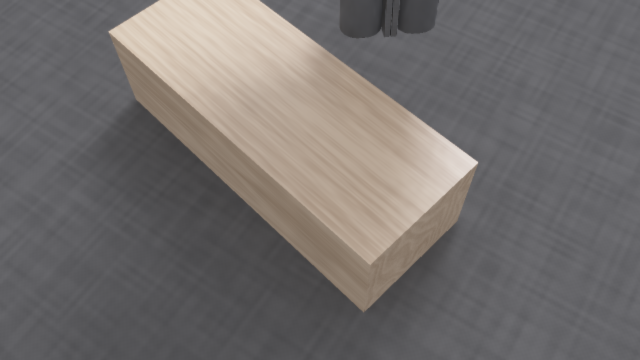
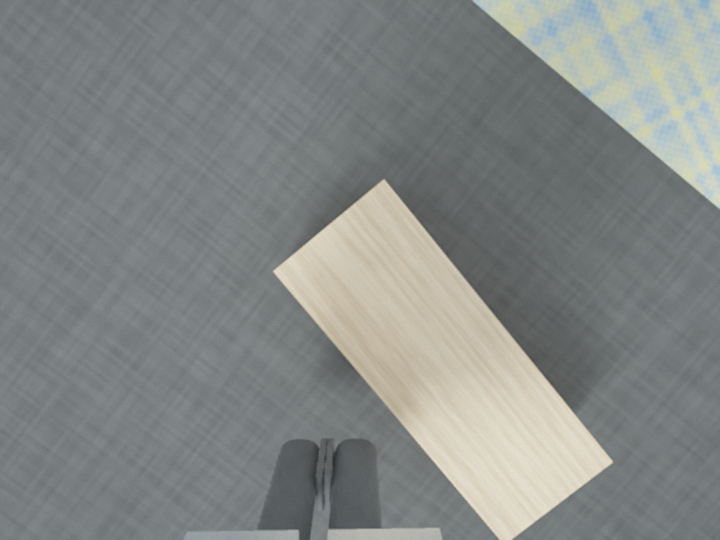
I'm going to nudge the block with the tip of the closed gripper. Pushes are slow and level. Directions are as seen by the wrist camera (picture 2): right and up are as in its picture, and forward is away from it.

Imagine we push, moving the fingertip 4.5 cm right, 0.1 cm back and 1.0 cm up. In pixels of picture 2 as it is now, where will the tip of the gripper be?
(478, 421)

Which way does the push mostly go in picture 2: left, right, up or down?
right

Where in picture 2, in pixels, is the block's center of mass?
(437, 354)

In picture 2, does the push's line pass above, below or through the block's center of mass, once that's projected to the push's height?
Below it

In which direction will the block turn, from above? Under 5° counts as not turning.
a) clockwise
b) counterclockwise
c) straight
b

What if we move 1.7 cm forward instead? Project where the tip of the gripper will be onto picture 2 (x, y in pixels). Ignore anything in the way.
(331, 435)
